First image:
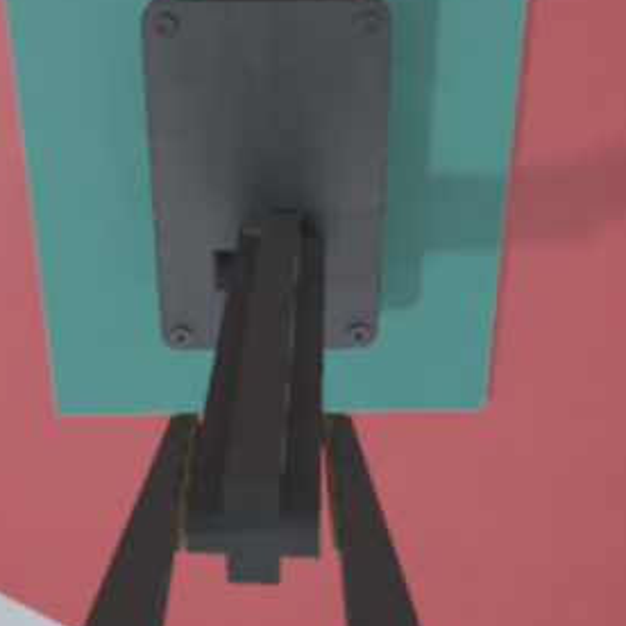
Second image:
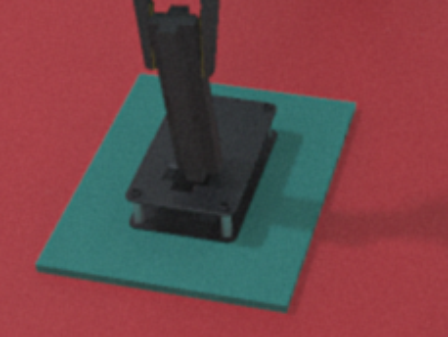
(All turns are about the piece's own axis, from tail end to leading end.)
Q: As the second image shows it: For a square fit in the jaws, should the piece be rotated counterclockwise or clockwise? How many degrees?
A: 0 deg

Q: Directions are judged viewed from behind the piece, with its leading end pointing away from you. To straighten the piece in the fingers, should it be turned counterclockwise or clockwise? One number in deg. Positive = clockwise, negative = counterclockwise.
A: 0
